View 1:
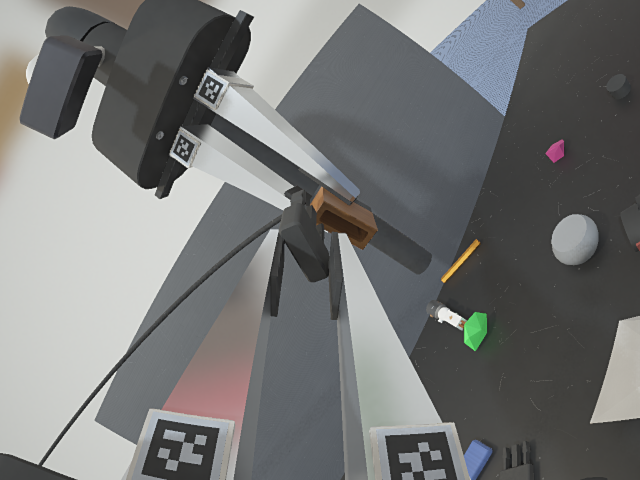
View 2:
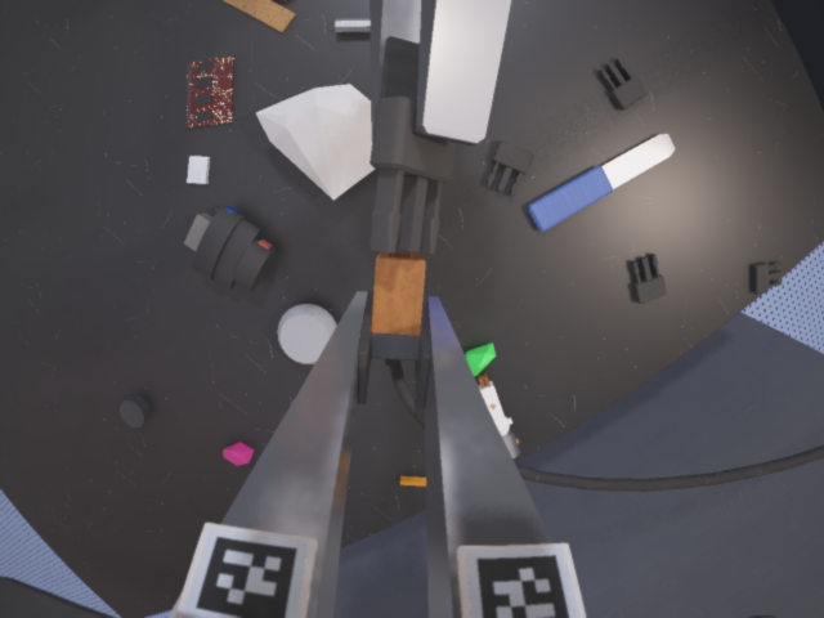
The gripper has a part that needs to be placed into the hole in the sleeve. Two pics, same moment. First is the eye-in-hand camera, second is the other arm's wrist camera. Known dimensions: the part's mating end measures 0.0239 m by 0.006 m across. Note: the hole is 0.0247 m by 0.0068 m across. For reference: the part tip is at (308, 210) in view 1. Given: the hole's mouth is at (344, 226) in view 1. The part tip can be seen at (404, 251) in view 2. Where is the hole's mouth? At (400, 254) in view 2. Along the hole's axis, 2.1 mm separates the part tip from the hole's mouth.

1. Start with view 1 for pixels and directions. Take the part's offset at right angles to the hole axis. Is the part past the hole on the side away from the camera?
No
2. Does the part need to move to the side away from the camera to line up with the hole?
Yes
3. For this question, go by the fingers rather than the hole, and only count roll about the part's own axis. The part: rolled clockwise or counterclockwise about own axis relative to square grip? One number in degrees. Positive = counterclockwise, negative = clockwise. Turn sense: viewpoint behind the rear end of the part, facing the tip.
29.4
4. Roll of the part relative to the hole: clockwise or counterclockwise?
clockwise
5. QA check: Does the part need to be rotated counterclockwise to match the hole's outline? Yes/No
Yes
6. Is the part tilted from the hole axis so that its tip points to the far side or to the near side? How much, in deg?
1.6° to the near side
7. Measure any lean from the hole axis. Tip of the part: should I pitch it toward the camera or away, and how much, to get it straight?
Away, 1.6°
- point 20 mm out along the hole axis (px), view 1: (347, 248)
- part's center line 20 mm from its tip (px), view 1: (306, 232)
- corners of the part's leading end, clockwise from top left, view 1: (292, 194), (304, 188), (324, 226), (312, 231)
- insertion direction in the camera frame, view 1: [-0.01, -0.50, 0.87]
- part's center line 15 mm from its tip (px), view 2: (411, 193)
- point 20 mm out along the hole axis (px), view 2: (405, 187)
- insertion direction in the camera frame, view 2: [-0.08, 0.98, 0.17]
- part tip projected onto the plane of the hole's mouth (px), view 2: (403, 259)
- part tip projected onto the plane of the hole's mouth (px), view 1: (308, 209)
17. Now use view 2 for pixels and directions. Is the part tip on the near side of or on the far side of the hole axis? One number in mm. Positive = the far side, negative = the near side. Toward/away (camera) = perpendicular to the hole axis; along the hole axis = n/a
-19
